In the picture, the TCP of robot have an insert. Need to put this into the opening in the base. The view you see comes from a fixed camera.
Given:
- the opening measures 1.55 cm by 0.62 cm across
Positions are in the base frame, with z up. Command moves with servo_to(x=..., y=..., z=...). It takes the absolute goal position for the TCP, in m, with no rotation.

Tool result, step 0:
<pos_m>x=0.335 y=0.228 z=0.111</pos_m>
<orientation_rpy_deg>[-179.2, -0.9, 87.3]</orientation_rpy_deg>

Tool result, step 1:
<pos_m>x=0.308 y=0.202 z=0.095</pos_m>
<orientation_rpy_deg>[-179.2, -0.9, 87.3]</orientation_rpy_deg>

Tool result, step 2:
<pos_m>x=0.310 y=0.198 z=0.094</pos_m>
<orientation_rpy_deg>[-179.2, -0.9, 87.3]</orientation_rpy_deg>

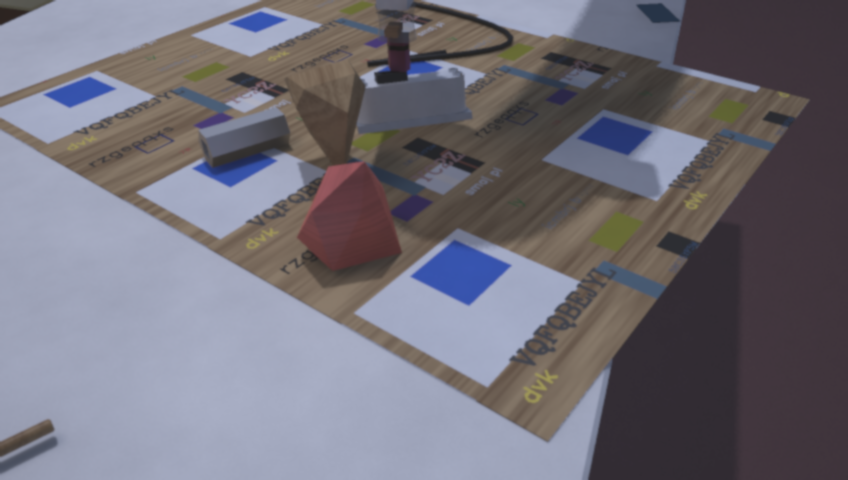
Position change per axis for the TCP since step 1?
x=0.002 y=-0.004 z=-0.001
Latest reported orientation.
[-179.2, -0.9, 87.3]
